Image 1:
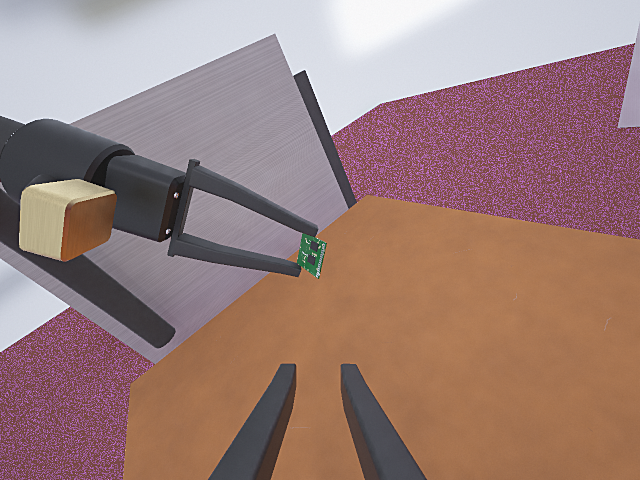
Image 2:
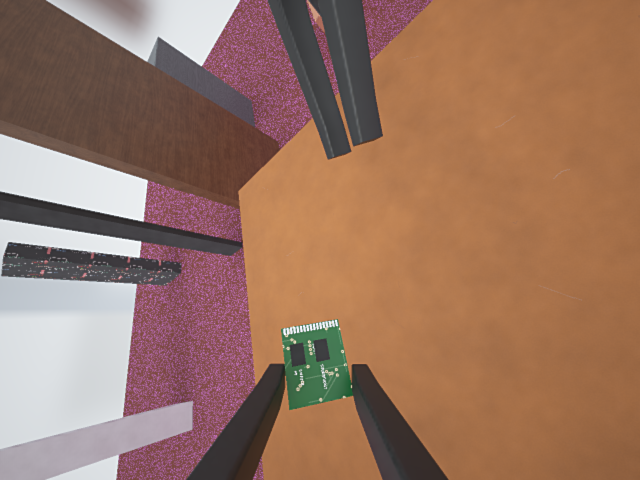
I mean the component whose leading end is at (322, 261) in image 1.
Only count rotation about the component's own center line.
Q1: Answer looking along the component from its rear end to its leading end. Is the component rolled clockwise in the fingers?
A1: Yes
